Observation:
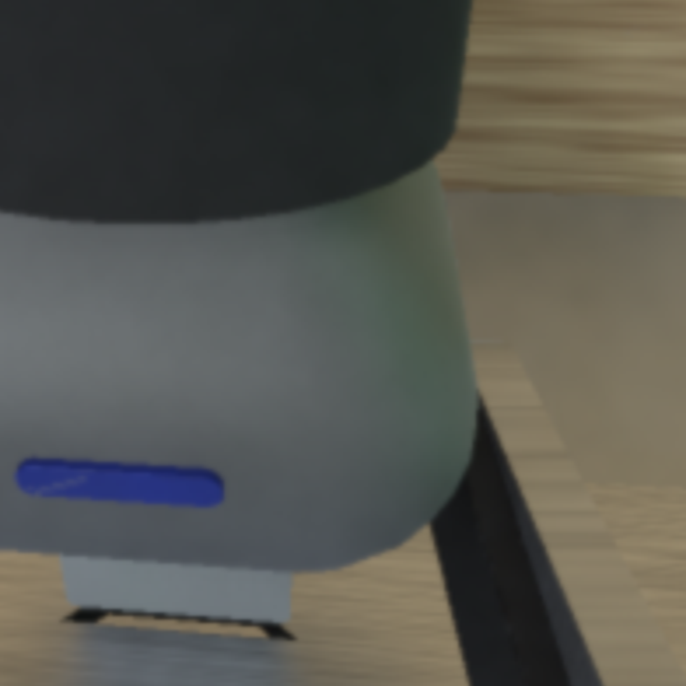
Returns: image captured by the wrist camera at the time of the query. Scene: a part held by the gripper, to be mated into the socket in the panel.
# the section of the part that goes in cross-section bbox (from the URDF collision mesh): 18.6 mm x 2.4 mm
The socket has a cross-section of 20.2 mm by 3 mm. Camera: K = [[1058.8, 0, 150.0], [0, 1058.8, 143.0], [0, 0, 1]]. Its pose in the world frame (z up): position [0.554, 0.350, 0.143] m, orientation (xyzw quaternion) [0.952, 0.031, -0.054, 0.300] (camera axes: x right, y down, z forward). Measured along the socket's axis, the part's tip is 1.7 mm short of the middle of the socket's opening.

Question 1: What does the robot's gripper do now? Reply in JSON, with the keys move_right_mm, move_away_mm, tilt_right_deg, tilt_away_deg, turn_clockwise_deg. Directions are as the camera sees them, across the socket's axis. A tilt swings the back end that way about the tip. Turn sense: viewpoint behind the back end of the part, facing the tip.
{"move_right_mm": -0.1, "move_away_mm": -0.1, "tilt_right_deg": 0, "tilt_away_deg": 0, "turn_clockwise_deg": 0}
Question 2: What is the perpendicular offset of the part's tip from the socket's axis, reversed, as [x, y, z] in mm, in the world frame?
[-0.1, 0.0, 0.1]
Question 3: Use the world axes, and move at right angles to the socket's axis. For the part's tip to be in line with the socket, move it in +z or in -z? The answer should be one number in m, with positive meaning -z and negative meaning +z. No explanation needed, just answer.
-0.0001
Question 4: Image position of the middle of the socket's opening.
(179, 613)
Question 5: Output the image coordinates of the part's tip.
(178, 601)
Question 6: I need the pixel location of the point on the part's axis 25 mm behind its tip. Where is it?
(164, 397)
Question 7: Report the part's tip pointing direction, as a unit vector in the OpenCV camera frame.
[0.06, 0.82, 0.57]
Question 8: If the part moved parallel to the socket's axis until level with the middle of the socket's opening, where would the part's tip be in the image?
(179, 613)
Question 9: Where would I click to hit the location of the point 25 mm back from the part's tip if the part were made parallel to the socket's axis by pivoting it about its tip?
(164, 397)
